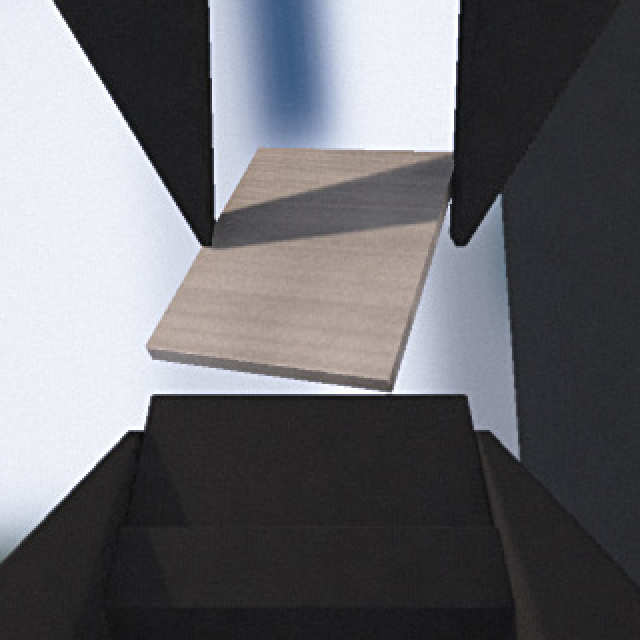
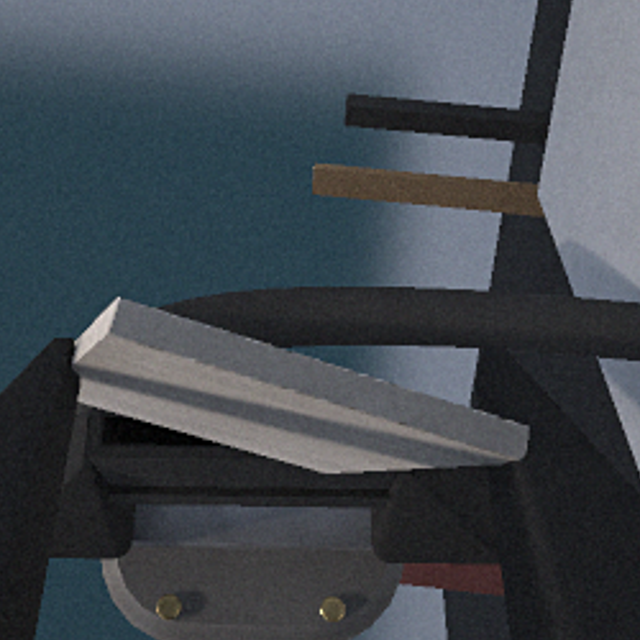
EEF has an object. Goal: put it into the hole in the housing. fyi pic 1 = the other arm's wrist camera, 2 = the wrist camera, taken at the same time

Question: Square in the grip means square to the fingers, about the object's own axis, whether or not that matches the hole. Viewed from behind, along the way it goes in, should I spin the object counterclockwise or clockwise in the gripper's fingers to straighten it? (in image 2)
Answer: counterclockwise

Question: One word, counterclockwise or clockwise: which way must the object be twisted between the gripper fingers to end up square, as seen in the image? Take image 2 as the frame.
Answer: counterclockwise

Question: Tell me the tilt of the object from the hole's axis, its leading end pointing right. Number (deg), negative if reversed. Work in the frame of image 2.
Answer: -18

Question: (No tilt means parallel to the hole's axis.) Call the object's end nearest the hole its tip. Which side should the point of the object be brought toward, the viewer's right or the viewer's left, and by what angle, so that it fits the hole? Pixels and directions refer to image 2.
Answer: The viewer's right, 18°

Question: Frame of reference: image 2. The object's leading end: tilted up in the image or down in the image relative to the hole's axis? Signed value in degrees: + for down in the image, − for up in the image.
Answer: -9

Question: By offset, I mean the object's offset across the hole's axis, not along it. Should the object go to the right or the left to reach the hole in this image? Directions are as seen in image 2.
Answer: The right

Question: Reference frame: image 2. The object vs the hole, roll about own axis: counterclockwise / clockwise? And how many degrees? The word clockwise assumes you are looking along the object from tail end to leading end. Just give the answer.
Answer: Clockwise, 12 degrees

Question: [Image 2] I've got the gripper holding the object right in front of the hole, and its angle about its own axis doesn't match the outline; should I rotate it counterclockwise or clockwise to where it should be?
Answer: Rotate it 12° counterclockwise.
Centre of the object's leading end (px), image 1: (261, 369)
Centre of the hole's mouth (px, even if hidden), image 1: (309, 412)
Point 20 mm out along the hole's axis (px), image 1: (309, 325)
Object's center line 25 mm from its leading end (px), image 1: (307, 264)
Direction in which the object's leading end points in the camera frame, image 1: [-0.31, 0.71, -0.63]
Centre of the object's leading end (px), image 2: (192, 421)
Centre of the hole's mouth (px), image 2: (246, 431)
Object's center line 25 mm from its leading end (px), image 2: (238, 408)
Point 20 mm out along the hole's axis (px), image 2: (243, 399)
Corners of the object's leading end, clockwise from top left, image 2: (51, 366), (331, 449), (325, 473), (42, 391)
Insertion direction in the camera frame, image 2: [-0.02, 0.49, 0.87]
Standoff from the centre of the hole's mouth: 9 mm
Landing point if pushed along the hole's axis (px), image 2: (196, 434)
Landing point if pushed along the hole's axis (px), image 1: (259, 409)

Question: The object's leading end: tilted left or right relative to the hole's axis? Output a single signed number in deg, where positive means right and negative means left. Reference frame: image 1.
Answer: -18

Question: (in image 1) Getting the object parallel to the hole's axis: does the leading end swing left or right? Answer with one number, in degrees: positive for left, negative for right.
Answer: -18

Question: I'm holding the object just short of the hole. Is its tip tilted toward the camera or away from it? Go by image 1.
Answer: Away from the camera.
